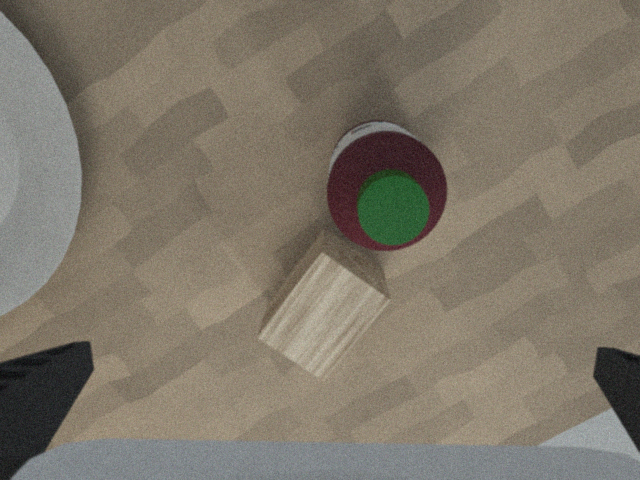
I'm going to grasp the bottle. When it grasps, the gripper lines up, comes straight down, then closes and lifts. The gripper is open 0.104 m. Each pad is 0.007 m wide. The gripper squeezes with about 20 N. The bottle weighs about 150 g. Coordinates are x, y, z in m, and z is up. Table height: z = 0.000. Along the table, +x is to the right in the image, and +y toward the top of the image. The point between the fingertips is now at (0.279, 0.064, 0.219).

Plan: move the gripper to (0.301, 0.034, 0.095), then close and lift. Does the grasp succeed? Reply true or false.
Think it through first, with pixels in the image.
Open fingertips: (271, 280) and (509, 282)
Their height above the table: 0.095 m
Way in: clear.
Between the pads: nothing. They close 0.018 m to the side of it.
Answer: false
